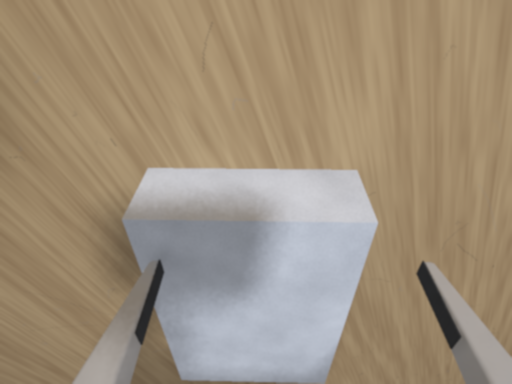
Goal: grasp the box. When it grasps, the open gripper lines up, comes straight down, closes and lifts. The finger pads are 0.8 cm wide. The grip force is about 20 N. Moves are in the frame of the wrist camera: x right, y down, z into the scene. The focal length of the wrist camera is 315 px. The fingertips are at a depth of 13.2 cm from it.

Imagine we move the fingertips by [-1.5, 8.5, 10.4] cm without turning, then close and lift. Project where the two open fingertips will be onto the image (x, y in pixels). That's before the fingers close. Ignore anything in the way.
[183, 345] and [326, 347]

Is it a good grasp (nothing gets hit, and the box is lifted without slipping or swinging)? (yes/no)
yes

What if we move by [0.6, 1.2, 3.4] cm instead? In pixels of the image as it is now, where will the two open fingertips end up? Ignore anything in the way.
[192, 273] and [396, 274]

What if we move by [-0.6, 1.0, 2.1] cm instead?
[161, 276] and [383, 278]

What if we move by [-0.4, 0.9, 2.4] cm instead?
[168, 273] and [385, 274]

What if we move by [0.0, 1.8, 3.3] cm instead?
[181, 284] and [385, 285]

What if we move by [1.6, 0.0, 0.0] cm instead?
[201, 265] and [458, 267]

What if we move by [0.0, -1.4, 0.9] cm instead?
[168, 230] and [408, 231]
